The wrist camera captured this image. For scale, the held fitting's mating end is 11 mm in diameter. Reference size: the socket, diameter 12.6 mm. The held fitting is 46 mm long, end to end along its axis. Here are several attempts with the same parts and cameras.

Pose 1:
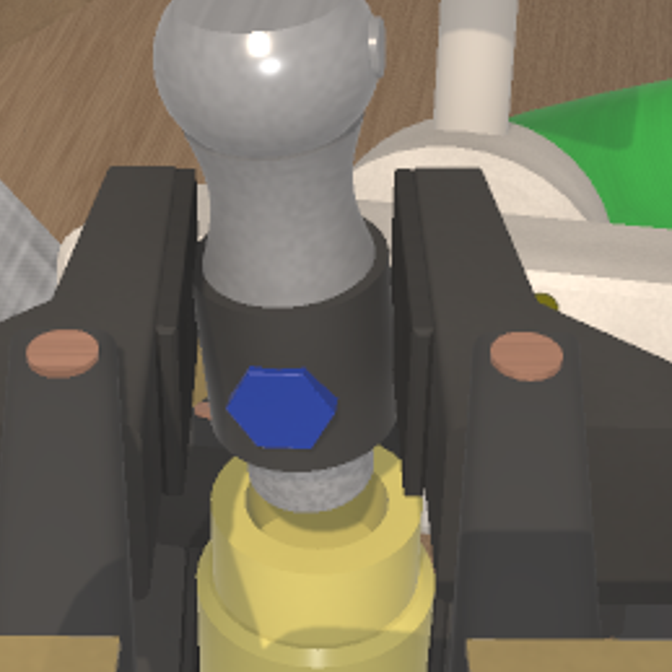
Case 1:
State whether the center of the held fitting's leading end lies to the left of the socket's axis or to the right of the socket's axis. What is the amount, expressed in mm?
0.5 mm left
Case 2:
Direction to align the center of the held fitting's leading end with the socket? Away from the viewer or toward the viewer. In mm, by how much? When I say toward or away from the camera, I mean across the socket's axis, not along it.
1.8 mm toward
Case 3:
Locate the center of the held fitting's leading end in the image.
[311, 470]
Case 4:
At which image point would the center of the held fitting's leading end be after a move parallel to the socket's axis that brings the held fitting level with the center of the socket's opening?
[311, 484]

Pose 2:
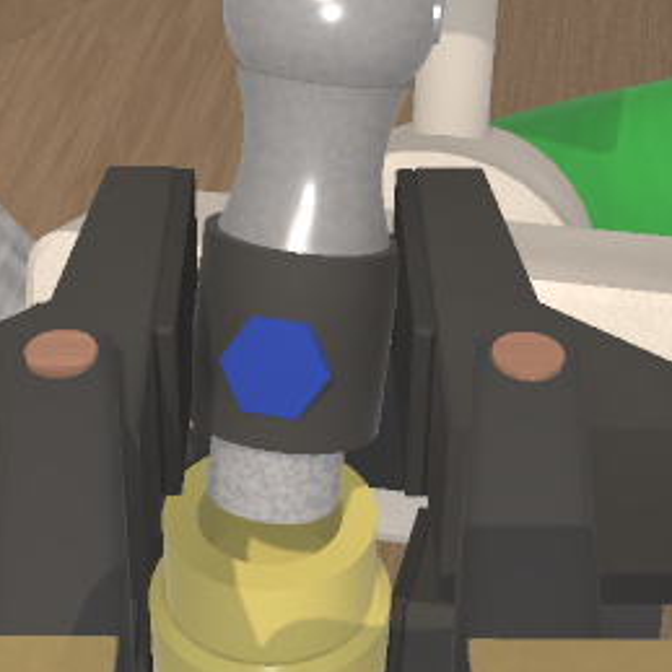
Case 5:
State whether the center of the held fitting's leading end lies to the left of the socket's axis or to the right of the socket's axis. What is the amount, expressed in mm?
0.2 mm right
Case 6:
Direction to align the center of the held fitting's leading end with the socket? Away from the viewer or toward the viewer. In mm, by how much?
2.5 mm away
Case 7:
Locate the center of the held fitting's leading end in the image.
[271, 497]
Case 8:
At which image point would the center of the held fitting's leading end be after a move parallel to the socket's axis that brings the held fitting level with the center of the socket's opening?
[271, 532]

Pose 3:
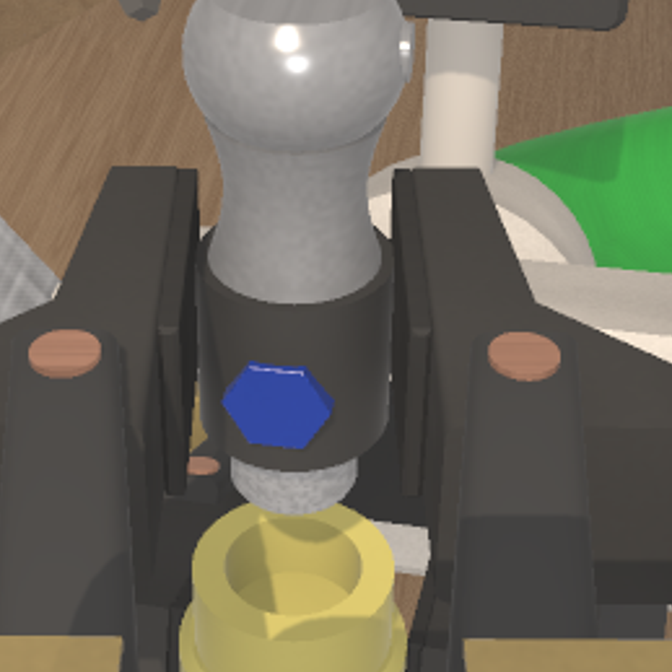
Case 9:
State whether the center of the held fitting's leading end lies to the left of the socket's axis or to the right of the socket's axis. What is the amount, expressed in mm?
0.0 mm
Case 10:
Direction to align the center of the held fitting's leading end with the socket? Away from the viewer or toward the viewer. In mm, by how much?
0.0 mm
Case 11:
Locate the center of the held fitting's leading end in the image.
[293, 473]
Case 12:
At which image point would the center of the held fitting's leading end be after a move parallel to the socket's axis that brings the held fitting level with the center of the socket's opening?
[293, 564]

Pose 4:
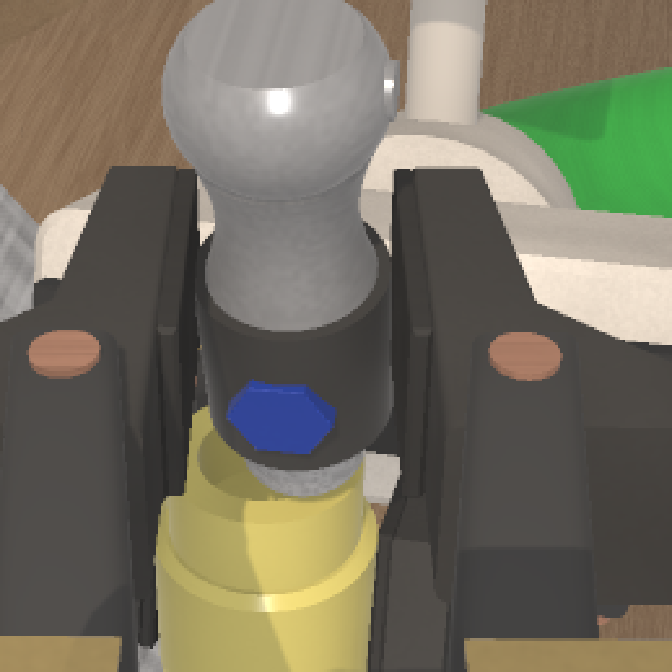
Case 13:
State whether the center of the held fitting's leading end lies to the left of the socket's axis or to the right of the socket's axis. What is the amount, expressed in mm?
3.6 mm right
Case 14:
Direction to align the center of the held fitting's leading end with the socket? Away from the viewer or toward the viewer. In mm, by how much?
2.9 mm away
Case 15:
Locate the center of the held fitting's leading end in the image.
[304, 449]
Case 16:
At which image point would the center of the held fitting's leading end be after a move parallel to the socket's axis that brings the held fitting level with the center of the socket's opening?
[304, 476]

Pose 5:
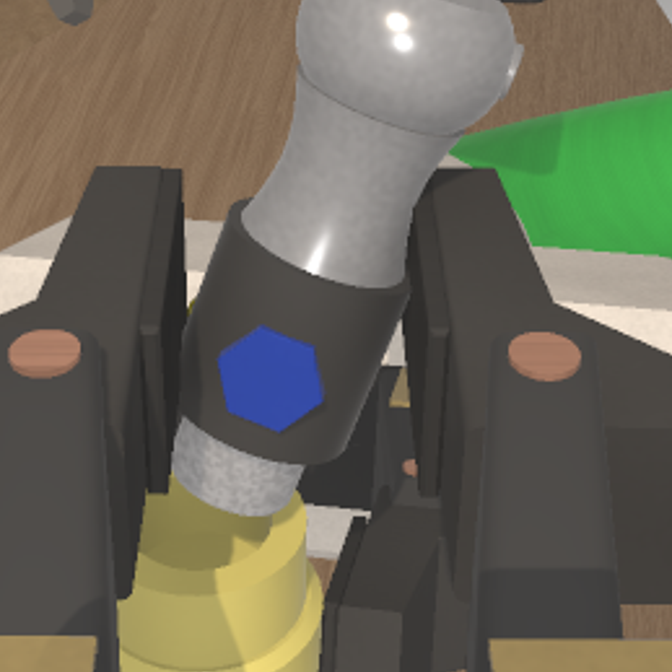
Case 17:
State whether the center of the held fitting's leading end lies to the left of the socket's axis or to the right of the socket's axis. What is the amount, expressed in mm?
2.6 mm right
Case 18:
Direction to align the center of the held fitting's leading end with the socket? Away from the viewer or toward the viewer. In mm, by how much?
0.2 mm away
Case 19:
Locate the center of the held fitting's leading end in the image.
[229, 478]
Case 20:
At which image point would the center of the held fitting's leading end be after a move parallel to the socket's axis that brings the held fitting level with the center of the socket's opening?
[230, 519]

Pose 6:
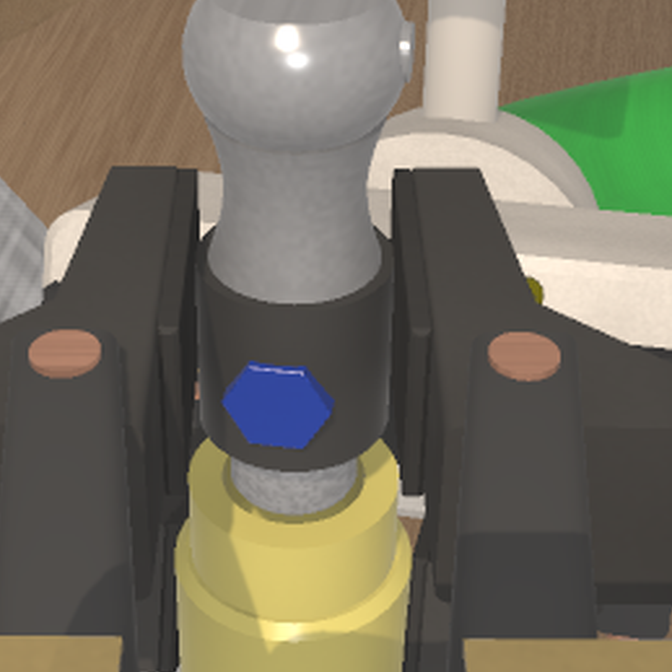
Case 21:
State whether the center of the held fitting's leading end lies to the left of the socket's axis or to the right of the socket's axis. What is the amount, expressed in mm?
0.0 mm
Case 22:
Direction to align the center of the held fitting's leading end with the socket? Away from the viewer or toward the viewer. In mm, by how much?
0.1 mm away
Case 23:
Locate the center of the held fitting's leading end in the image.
[293, 473]
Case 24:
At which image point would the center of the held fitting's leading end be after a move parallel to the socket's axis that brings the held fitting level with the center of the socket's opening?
[293, 475]

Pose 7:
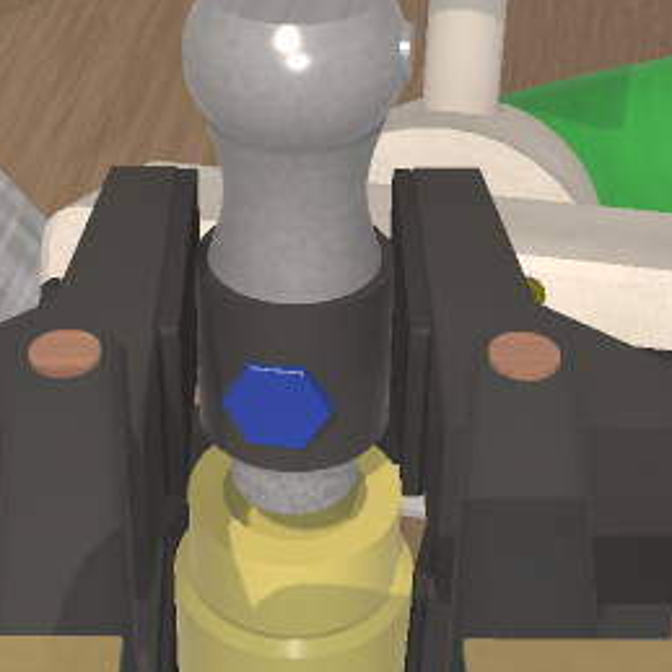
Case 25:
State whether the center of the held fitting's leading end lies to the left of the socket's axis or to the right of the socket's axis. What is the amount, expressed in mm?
0.1 mm left
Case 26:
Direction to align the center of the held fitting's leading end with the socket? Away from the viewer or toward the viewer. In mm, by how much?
1.6 mm toward
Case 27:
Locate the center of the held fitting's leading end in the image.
[293, 473]
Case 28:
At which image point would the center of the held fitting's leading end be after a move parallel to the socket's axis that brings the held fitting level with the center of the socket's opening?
[293, 475]
